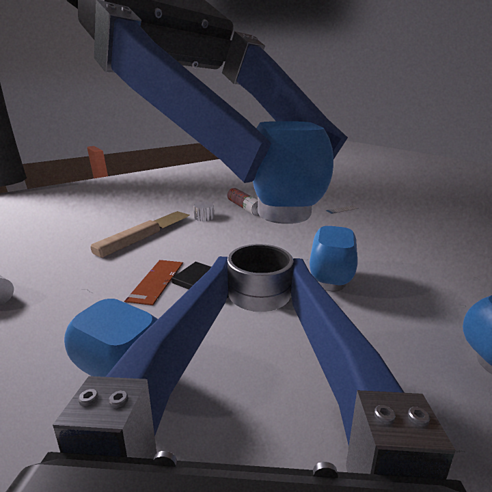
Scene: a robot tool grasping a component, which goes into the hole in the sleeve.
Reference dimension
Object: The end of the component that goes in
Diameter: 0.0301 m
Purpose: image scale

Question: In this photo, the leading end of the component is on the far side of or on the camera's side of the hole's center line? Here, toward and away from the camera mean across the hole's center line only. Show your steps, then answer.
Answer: Leading end at [284, 214], hole at [260, 258]
Gap along the axis ≈ 21.1 mm
Pushed straight in, it lands at [282, 247]
Its miss has a component of 11.3 px away from the camera
Scale that way ≈ 0.79 px/mm
Offset = 11.3 / 0.79 = 14.3 mm
Answer: Far side
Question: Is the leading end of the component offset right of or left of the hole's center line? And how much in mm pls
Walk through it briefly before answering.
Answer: Leading end at [284, 214], hole at [260, 258]
Gap along the axis ≈ 21.1 mm
Pushed straight in, it lands at [282, 247]
Its miss has a component of 21.5 px right
Scale that way ≈ 1.74 px/mm
Offset = 21.5 / 1.74 = 12.4 mm
Answer: Right, 12.4 mm
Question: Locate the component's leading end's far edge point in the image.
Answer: [283, 206]
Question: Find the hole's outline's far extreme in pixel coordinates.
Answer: [261, 246]
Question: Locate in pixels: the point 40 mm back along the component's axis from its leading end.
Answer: [288, 140]
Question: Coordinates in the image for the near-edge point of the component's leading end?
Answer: [284, 223]
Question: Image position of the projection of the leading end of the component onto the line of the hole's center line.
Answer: [261, 222]
